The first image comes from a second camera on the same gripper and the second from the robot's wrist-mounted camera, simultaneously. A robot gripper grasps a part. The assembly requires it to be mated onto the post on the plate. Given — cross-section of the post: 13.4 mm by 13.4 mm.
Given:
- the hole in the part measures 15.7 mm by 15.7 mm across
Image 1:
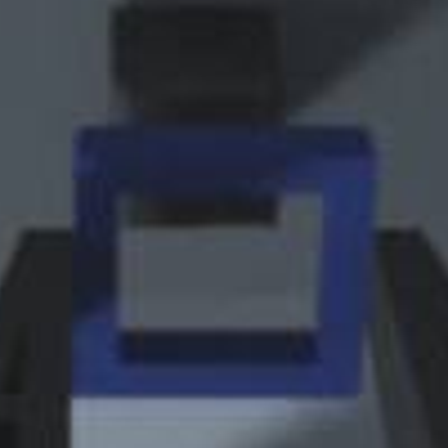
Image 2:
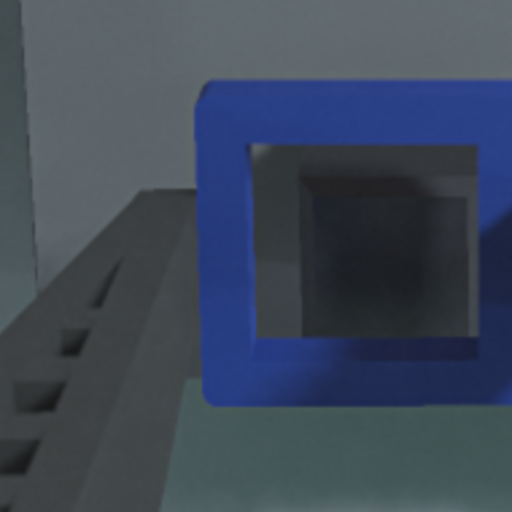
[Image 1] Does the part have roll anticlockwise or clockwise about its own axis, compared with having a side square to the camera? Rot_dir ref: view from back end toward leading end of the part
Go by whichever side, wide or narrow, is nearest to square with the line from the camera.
Clockwise
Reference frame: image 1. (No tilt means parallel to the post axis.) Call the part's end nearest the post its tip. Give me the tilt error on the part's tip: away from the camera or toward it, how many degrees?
Toward the camera, 3.6°
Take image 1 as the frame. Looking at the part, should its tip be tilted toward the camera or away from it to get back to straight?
away
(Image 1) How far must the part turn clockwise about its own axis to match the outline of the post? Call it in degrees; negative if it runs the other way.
0.0
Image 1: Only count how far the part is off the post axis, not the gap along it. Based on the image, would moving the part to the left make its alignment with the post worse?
No
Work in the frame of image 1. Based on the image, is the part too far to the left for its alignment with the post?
No
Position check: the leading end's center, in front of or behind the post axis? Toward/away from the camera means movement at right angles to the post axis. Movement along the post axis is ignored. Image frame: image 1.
Behind
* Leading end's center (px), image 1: (219, 248)
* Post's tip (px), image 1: (197, 160)
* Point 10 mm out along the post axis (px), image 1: (205, 223)
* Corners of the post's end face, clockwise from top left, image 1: (127, 97), (271, 96), (265, 221), (126, 222)
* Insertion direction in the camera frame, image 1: [-0.02, -0.48, 0.88]
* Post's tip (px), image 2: (391, 268)
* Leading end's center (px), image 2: (365, 232)
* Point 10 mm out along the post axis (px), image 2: (384, 324)
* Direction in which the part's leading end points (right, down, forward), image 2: [-0.05, -0.27, 0.96]
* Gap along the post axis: 5 mm
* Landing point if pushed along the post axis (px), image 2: (370, 205)
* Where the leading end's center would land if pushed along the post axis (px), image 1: (214, 214)
